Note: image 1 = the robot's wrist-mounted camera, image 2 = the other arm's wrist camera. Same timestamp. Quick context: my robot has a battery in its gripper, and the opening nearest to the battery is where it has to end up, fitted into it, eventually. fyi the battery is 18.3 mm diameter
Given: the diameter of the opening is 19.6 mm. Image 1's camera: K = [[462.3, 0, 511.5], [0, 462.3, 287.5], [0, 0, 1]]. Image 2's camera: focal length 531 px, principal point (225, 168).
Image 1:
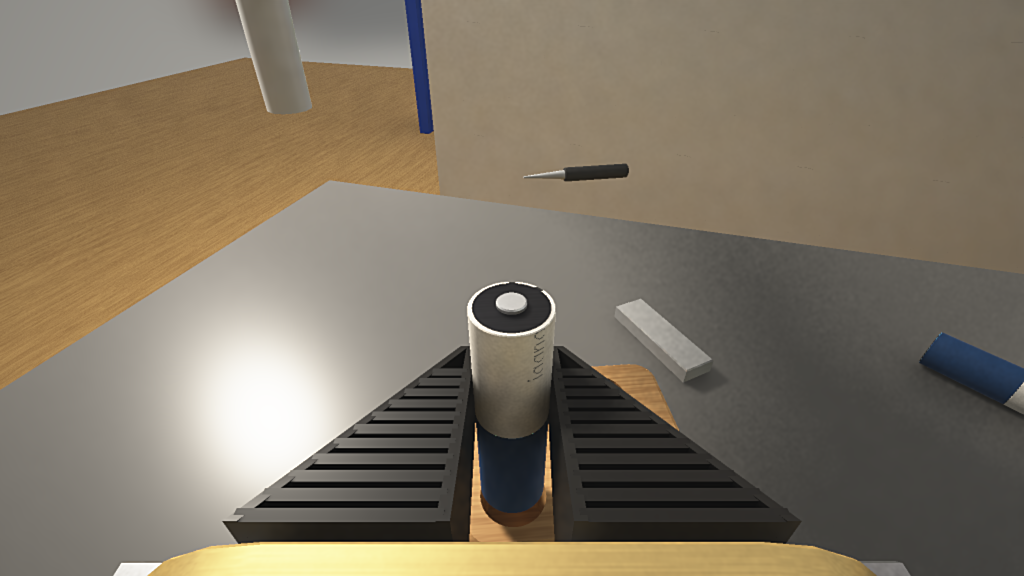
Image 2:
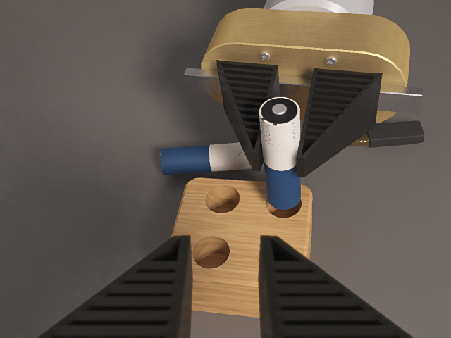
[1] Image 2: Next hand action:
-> It's lined up and straight, so guide it straight in.
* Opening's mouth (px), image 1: (513, 494)
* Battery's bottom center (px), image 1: (512, 482)
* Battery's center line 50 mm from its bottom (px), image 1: (511, 358)
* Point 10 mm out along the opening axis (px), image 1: (513, 474)
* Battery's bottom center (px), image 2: (283, 196)
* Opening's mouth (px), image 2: (283, 203)
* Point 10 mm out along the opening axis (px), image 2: (283, 192)
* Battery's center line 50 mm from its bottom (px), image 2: (280, 133)
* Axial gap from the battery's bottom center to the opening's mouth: 0.62 cm
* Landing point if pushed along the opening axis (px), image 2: (284, 203)
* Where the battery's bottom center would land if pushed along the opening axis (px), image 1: (512, 494)
